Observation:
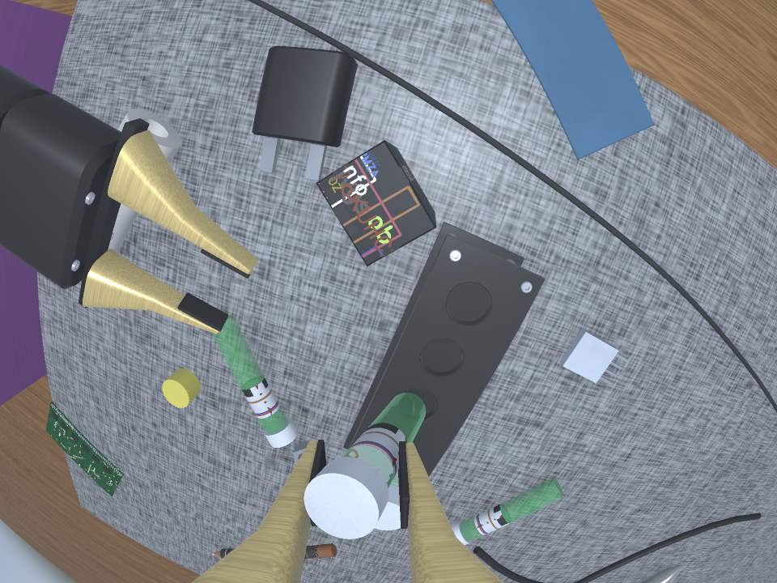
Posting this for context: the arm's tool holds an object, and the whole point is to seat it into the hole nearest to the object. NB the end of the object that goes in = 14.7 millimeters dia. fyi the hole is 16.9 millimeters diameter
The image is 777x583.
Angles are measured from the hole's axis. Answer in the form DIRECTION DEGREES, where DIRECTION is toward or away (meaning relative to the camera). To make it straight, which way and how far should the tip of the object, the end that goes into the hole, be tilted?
toward 17
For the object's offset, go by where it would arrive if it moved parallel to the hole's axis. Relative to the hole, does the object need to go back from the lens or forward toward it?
Back from the lens, 4 mm.
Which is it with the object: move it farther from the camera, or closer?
Move it farther from the camera, 4 mm.
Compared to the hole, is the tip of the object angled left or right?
Right.
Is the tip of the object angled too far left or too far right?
Too far right
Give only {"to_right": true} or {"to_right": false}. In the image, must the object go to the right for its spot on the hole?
{"to_right": true}
